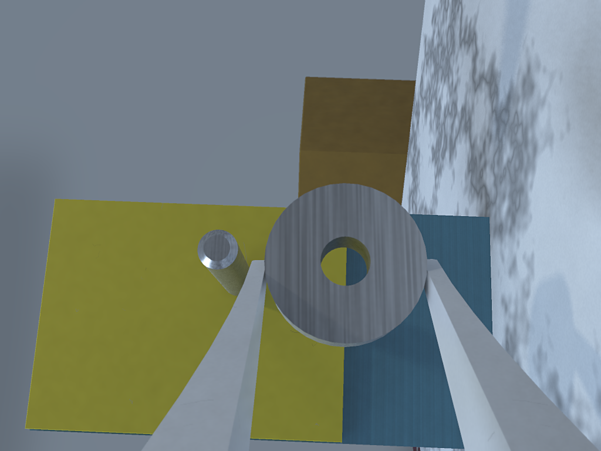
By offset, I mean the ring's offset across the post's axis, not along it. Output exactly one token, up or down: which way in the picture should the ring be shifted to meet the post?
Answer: up

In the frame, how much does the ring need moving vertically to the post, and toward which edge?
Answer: 8.1 mm, toward the top edge

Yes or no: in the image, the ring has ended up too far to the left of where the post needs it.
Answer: No

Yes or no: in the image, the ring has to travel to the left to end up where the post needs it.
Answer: Yes
